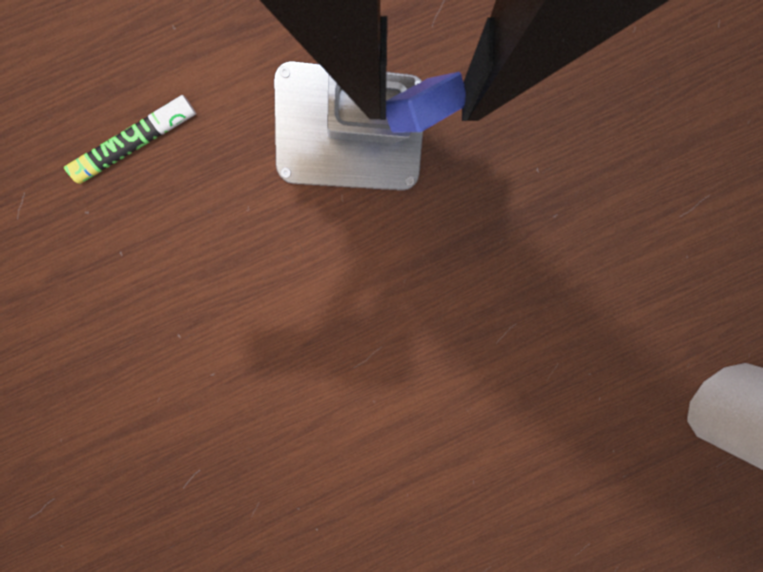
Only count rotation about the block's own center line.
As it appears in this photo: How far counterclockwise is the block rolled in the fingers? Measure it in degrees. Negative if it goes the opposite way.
+25

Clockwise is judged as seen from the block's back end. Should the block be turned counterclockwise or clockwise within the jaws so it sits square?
Clockwise

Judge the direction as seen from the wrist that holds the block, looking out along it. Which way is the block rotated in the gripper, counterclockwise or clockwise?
Counterclockwise
